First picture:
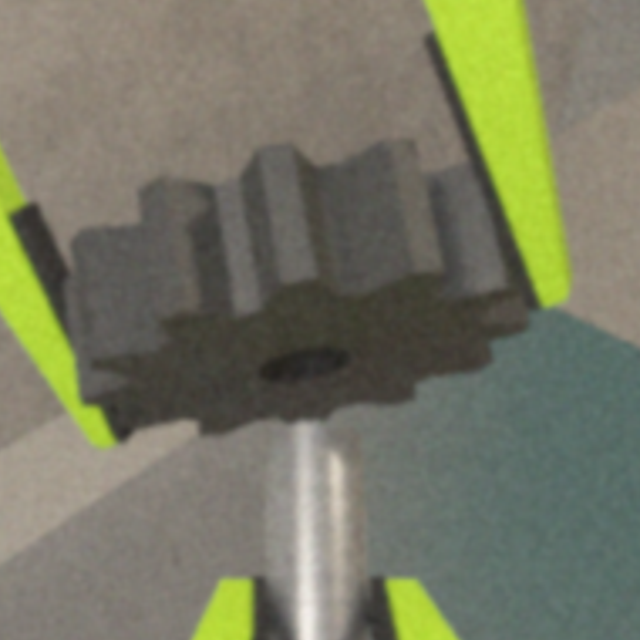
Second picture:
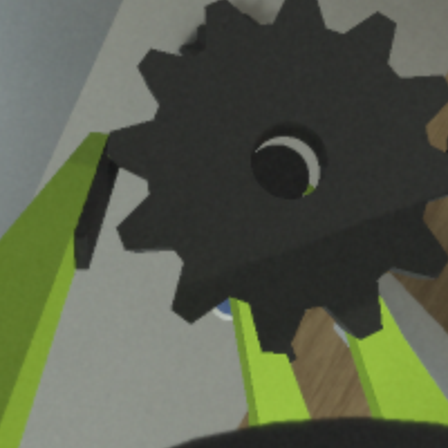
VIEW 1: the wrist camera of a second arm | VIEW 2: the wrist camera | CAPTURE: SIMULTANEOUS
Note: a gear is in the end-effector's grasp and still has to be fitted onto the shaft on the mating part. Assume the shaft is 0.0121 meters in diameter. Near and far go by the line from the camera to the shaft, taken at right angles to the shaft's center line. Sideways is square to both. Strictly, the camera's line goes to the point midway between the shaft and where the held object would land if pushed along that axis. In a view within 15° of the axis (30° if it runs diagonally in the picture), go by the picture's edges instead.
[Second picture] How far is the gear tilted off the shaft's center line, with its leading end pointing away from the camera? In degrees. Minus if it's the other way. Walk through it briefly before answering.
If it were straight, the gear would be seen about 19° from end-on
It's seen about 7° from end-on
Its rear end leans 19 - 7 = 12° toward the camera, so its leading end points away from the camera
Answer: 12

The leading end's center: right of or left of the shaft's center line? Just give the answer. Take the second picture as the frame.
Right

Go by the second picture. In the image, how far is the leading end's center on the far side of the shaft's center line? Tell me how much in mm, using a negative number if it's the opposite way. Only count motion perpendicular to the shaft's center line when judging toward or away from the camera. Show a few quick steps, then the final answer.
The second picture: leading end at (284, 171), shaft at (277, 174)
The first picture: leading end at (304, 365), shaft at (314, 441)
Let g be the gap along the axis, d the offset away from the second picture's camera, and s the offset to the right in the second picture
s ≈ 0.9 mm
In the second picture it looks 1.0 mm out along the axis: 0.32 g + 0.95 d - 0.01 s = 1.0
In the first picture it looks 9.7 mm out along the axis: 0.92 g - 0.26 d + 0.29 s = 9.7
Solving: g = 9.6 mm, d = -2.2 mm
Answer: -2.2
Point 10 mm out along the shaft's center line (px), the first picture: (313, 369)
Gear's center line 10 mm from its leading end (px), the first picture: (291, 293)
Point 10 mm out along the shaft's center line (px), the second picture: (284, 157)
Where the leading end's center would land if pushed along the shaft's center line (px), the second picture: (278, 187)
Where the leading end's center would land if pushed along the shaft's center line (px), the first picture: (305, 434)

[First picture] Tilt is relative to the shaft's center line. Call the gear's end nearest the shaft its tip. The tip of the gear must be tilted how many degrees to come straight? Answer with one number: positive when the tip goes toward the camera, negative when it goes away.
+8°

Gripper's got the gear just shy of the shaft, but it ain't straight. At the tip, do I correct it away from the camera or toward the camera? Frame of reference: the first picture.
Toward

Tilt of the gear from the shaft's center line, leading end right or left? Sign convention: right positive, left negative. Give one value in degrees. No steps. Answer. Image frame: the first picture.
9

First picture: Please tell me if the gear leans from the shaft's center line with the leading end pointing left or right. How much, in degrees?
9° right
